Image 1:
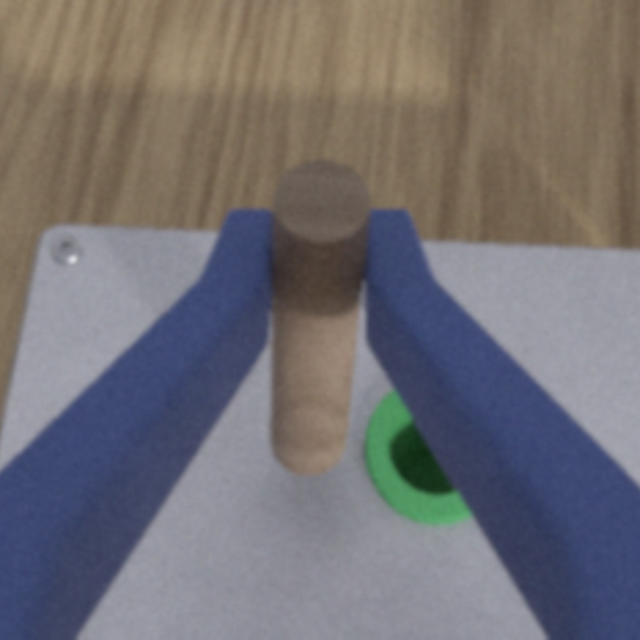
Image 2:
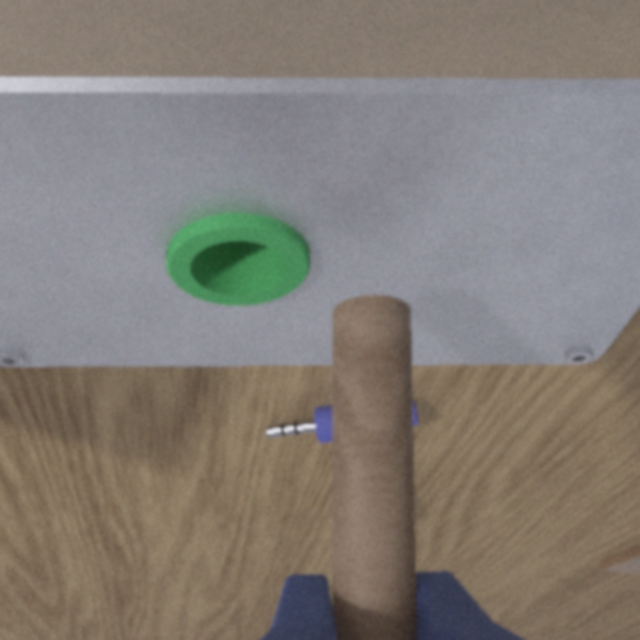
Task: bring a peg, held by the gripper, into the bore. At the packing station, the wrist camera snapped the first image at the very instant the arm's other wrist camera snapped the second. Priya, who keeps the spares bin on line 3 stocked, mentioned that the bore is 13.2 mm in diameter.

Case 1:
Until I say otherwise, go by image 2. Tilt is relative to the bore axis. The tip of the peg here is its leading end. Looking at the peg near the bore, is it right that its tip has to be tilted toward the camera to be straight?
No
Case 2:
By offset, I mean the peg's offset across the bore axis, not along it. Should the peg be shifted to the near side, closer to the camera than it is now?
No
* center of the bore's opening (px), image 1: x=435, y=445
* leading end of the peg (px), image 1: x=308, y=437
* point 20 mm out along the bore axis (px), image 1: x=444, y=389
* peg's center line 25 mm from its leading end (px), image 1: x=313, y=342
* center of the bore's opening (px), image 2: x=238, y=269
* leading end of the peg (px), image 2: x=371, y=312
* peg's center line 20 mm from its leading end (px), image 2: x=372, y=458
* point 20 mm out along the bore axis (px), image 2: x=239, y=403
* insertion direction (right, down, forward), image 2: [-0.02, -0.95, 0.32]
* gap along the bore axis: 8.3 mm
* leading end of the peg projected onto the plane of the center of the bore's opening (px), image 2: x=368, y=258
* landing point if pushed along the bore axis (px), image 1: x=308, y=459
